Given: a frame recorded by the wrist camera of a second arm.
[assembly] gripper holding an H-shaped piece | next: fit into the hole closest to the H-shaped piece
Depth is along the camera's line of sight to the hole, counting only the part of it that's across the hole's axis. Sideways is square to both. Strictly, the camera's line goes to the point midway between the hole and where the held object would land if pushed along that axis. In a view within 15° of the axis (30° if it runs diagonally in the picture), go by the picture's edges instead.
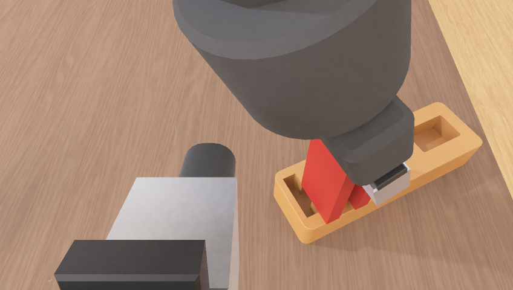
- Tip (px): (333, 194)
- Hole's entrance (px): (314, 188)
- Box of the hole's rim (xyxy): [285, 162, 345, 216]
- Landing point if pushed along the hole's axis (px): (333, 195)
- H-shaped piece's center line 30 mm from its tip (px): (340, 175)
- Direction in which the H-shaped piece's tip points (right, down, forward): [0.01, 0.57, 0.82]
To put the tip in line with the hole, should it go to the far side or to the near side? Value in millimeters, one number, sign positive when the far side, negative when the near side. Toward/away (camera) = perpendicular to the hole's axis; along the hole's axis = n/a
0.6
